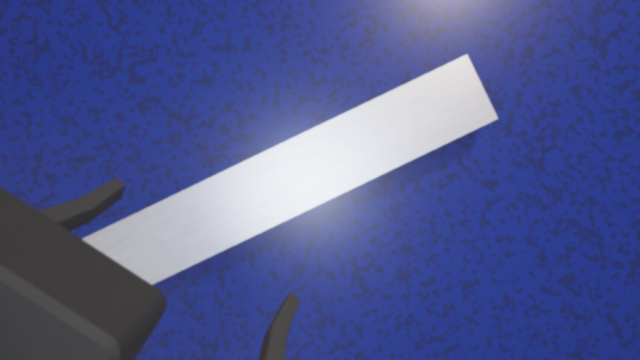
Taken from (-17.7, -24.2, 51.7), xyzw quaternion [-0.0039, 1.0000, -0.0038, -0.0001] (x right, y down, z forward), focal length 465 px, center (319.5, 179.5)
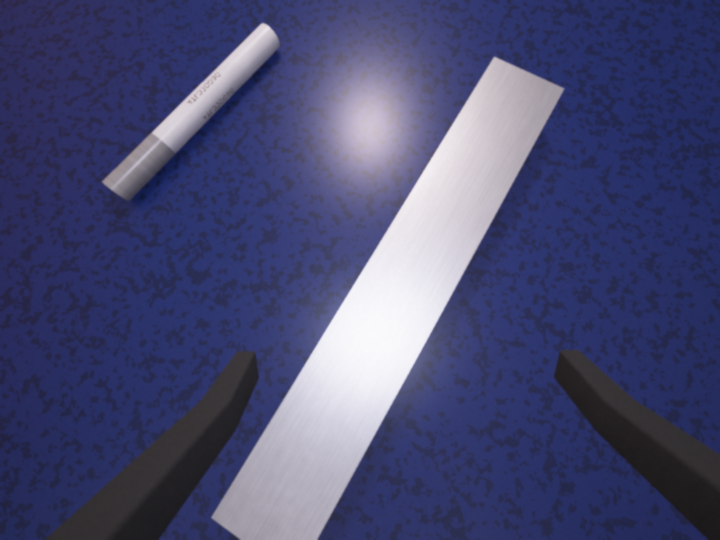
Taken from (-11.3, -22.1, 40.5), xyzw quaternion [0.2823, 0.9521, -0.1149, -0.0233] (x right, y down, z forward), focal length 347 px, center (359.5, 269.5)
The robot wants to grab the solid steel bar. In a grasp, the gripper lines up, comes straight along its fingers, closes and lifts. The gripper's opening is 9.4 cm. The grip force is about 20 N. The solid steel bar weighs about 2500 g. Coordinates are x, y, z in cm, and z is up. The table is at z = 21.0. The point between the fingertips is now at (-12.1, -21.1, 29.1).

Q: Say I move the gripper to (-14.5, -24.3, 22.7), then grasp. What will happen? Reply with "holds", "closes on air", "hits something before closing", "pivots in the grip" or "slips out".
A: slips out

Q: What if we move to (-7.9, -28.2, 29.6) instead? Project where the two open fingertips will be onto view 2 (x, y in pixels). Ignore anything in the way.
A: (39, 254) and (321, 251)

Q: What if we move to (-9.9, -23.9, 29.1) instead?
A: (157, 330) and (446, 329)

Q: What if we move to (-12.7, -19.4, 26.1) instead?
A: (315, 393) and (558, 392)

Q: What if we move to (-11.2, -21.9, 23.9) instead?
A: (267, 358) and (470, 357)

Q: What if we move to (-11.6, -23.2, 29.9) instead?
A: (202, 317) and (511, 316)

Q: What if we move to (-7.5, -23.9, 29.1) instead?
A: (88, 371) and (383, 371)

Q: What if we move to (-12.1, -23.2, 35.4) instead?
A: (67, 265) and (690, 259)

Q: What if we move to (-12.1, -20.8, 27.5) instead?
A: (275, 371) and (538, 370)
